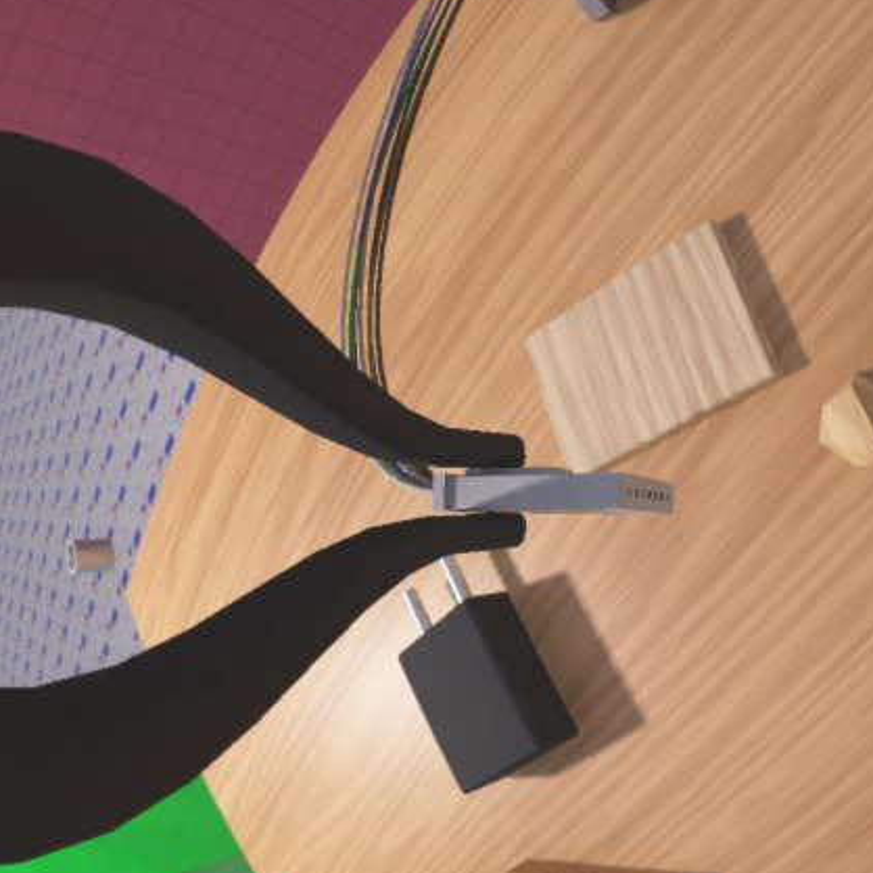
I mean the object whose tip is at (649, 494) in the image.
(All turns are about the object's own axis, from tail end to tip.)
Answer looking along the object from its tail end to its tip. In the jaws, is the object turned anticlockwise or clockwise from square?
anticlockwise
